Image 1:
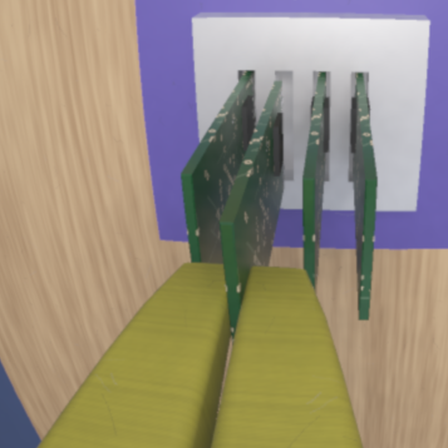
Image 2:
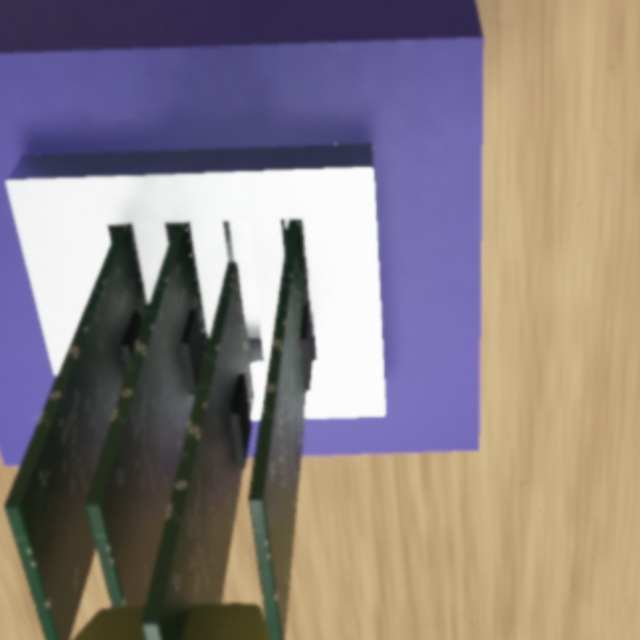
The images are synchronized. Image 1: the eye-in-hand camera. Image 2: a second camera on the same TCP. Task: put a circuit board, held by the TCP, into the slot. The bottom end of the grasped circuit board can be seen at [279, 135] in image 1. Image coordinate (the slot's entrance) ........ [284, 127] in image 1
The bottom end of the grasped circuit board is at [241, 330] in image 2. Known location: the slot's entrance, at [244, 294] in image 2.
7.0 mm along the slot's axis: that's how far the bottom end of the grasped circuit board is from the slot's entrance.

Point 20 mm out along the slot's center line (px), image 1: [274, 165]
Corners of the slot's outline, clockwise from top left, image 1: [275, 70], [292, 70], [293, 180], [277, 180]
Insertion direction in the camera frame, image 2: [-0.02, -0.49, 0.87]
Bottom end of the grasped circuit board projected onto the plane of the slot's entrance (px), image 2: [247, 299]
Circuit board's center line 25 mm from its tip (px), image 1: [264, 191]
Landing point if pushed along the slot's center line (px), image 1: [283, 123]
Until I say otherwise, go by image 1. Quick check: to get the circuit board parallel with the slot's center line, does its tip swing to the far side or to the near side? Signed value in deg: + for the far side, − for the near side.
0.0
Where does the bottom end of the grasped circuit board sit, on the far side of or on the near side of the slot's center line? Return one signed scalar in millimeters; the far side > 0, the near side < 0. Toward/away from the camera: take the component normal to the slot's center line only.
-0.8
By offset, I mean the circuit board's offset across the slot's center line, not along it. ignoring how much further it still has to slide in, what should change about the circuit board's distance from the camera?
make it farther
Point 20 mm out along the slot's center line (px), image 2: [226, 389]
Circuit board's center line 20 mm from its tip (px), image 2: [221, 434]
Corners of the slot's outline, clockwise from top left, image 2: [221, 219], [248, 219], [265, 362], [240, 363]
